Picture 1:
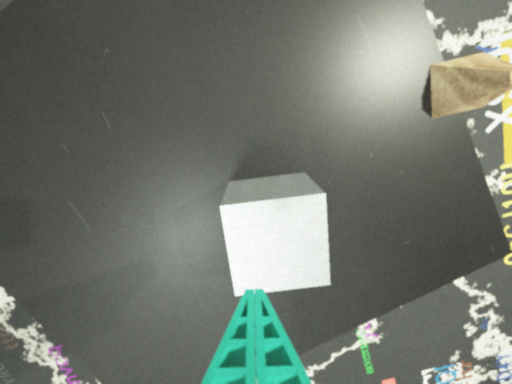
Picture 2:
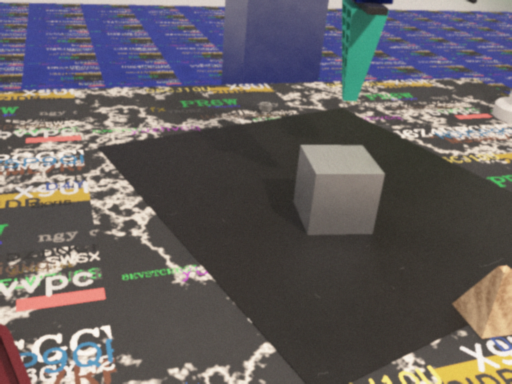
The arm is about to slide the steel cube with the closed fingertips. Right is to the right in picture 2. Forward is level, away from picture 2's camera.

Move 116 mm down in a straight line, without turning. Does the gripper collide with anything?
Yes.
